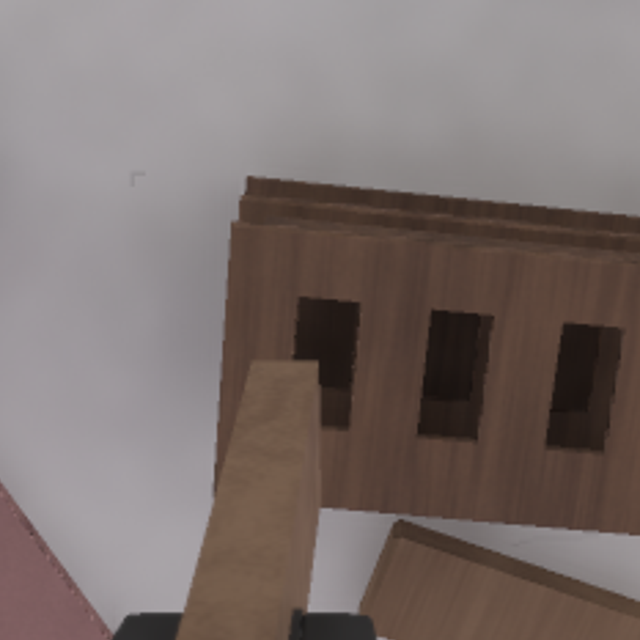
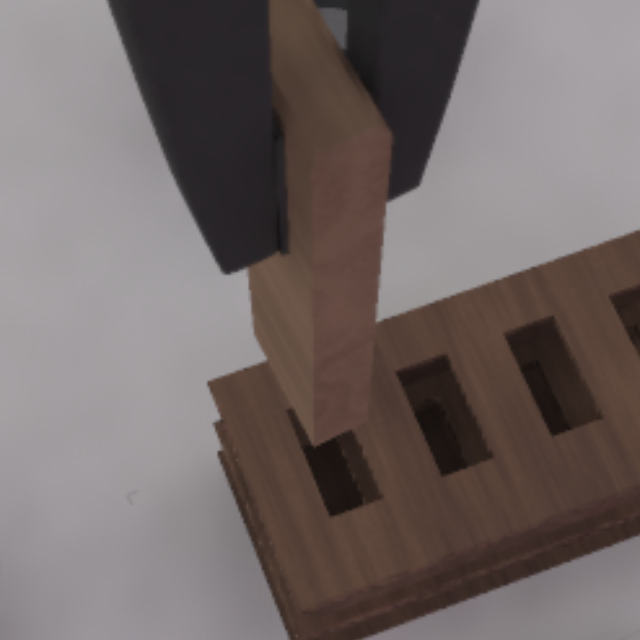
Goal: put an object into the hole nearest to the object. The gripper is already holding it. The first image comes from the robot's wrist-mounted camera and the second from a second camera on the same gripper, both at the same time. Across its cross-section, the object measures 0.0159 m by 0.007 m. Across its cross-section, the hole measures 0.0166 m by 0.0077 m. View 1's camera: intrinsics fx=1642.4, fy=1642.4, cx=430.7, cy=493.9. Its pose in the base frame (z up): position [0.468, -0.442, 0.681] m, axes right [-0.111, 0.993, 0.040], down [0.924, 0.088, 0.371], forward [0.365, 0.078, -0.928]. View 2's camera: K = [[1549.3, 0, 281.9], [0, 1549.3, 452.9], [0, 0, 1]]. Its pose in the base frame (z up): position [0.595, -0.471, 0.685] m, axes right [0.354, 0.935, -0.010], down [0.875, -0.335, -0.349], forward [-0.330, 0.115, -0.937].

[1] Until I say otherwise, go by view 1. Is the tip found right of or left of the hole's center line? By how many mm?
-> Left, 3.4 mm
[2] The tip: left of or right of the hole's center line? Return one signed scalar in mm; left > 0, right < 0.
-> 3.4
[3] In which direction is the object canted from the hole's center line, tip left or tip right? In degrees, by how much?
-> Right, 1°
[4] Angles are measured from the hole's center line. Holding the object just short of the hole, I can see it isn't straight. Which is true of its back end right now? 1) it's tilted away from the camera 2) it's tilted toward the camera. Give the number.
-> 1
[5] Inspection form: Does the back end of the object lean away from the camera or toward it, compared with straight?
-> The back end leans 2° away from the camera.
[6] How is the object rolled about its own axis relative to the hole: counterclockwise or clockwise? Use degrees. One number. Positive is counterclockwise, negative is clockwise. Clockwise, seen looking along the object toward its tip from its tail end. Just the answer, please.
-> 6
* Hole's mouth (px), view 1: x=323, y=365
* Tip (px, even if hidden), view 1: x=287, y=428
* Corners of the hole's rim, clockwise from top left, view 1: x=297, y=296, x=361, y=302, x=349, y=431, x=286, y=425
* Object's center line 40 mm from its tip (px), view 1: x=255, y=599
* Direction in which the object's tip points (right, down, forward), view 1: [-0.01, -0.40, 0.92]
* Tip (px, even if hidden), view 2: x=310, y=380
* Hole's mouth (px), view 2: x=334, y=453
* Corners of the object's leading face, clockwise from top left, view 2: x=263, y=340, x=303, y=322, x=357, y=420, x=317, y=440
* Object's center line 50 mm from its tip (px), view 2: x=307, y=179
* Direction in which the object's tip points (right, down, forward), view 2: [0.02, 0.31, 0.95]
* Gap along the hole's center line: 26.4 mm
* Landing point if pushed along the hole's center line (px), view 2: x=308, y=457
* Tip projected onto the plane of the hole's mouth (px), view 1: x=296, y=356
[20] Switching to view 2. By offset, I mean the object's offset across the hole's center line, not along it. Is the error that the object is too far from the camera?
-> No
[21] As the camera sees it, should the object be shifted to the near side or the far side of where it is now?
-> the far side
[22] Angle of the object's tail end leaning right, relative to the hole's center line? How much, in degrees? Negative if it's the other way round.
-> -1
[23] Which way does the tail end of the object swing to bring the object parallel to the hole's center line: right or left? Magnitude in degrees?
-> Right, 1°
